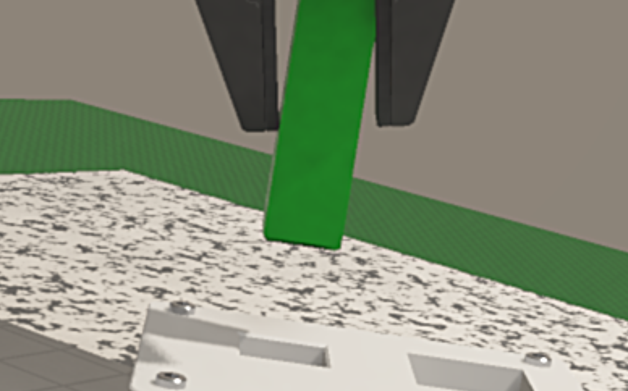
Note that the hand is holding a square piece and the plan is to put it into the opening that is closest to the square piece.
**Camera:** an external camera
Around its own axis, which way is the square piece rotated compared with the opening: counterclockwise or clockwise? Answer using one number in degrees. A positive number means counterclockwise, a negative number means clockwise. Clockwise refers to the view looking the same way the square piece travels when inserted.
0
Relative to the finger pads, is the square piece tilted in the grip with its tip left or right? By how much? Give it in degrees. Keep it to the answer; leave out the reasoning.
Left, 11°
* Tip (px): (300, 239)
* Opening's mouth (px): (283, 349)
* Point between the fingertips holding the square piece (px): (327, 123)
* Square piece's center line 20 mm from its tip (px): (320, 111)
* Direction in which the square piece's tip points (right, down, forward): [-0.16, 0.99, 0.03]
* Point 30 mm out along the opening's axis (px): (312, 157)
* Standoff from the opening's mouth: 17.3 mm
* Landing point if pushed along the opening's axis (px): (283, 350)
